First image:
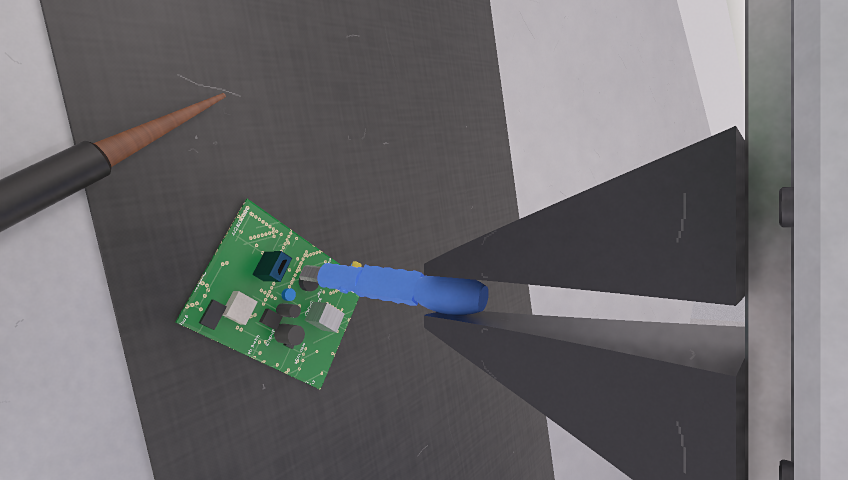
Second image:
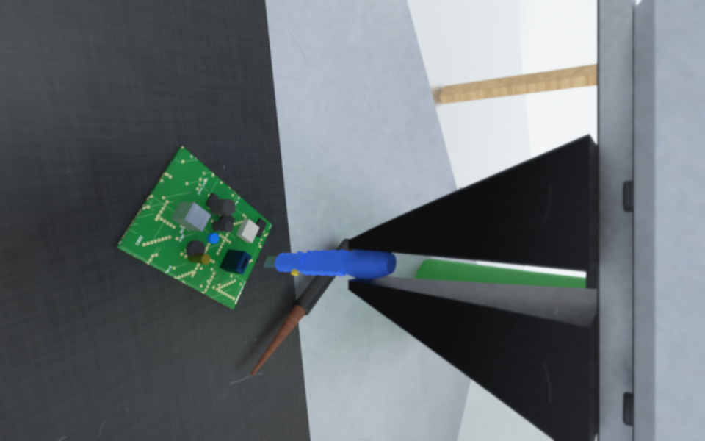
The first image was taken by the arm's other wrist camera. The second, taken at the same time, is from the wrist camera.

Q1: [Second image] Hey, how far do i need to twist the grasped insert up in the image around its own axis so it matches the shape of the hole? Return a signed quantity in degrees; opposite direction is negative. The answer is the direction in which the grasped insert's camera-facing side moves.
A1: 1

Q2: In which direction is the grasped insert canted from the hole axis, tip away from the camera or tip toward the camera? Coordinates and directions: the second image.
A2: Away

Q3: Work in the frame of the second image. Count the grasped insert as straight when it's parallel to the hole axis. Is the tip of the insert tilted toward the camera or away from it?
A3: away

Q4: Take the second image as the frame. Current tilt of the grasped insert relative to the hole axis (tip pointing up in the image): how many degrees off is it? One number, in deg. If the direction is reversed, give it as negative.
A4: -4

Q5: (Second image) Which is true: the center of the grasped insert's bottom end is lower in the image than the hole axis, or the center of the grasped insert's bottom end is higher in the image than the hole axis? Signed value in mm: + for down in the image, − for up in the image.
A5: -1

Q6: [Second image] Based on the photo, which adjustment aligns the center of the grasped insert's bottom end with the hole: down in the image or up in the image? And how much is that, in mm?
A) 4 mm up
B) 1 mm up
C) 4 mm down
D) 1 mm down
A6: D
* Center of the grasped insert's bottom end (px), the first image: [302, 271]
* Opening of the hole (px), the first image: [281, 266]
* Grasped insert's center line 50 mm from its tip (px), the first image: [454, 294]
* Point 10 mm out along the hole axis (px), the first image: [301, 266]
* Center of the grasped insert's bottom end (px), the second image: [266, 262]
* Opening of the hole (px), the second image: [244, 262]
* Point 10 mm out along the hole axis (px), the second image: [263, 265]
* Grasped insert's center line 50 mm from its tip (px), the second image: [370, 263]
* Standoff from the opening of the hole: 11 mm
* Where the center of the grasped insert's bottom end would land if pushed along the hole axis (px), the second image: [245, 259]
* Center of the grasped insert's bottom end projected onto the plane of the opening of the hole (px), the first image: [280, 271]

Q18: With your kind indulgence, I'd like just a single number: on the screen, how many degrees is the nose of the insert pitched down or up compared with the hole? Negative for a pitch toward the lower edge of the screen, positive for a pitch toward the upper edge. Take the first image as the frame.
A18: +5°

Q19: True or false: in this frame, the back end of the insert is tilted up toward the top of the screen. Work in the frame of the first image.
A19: False

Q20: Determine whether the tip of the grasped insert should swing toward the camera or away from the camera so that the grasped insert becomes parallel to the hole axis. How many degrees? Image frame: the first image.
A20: Away, 9°
